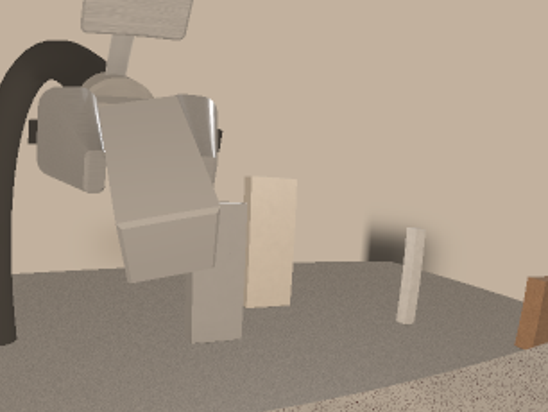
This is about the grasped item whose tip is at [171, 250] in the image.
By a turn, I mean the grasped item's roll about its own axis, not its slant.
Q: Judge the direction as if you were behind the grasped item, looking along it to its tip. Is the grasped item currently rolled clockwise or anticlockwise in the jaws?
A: clockwise
